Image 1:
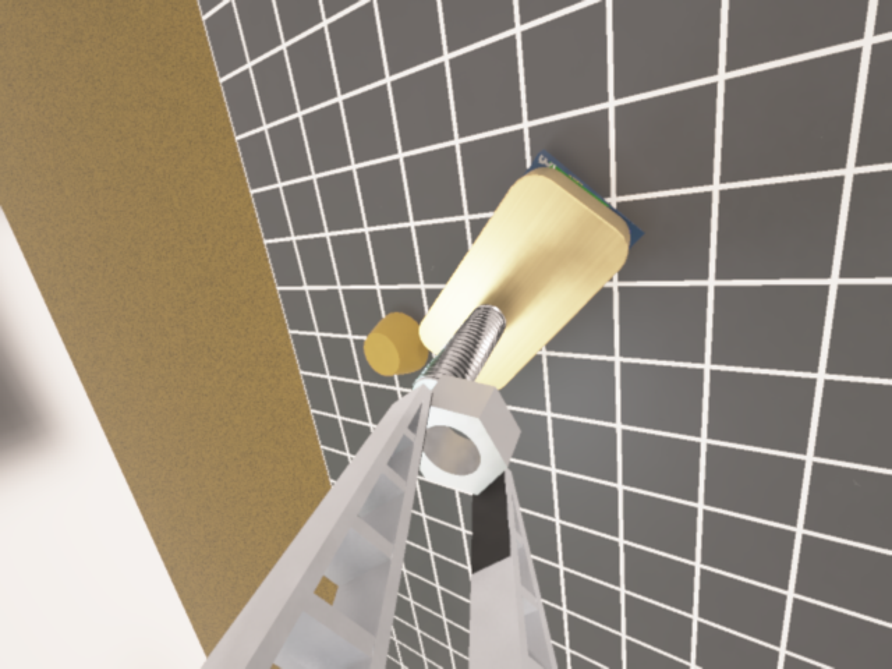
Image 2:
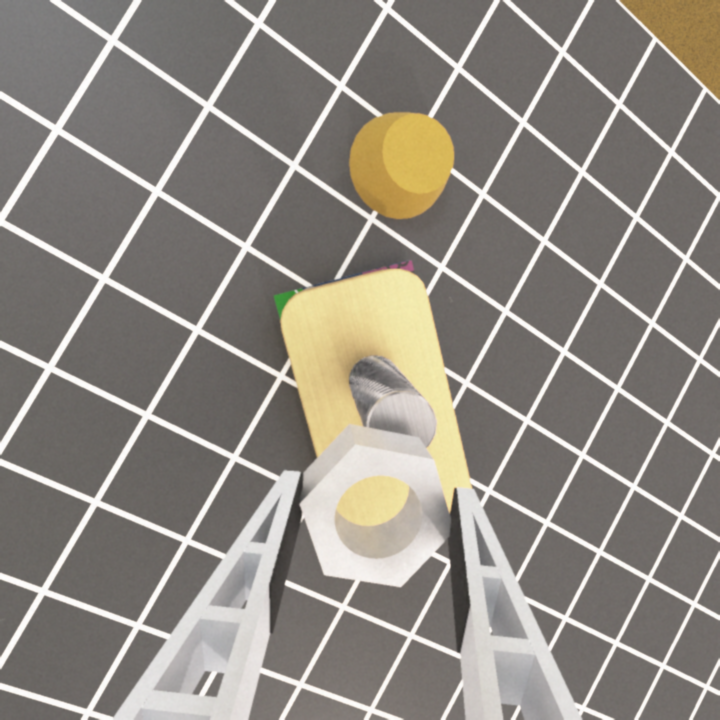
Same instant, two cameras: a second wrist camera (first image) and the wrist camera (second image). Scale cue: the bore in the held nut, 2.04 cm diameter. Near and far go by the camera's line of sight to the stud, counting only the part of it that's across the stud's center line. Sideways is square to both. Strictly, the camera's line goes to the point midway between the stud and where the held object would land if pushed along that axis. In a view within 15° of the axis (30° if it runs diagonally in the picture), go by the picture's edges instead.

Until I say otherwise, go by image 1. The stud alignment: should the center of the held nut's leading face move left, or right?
Left

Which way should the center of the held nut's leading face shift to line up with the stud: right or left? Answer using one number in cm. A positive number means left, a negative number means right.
1.4

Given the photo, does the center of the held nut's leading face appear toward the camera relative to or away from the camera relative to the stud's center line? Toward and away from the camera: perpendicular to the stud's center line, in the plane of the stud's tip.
Toward
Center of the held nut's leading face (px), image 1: [468, 417]
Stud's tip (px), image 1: [433, 399]
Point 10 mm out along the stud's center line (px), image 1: [422, 416]
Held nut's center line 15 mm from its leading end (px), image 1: [452, 446]
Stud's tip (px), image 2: [401, 426]
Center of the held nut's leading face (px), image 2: [370, 488]
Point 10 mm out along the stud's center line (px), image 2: [408, 437]
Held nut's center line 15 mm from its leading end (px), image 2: [377, 513]
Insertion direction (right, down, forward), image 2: [-0.10, -0.15, 0.98]
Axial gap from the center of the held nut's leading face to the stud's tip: 0.8 cm
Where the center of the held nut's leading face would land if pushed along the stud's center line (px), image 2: [366, 478]
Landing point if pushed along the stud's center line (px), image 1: [476, 404]
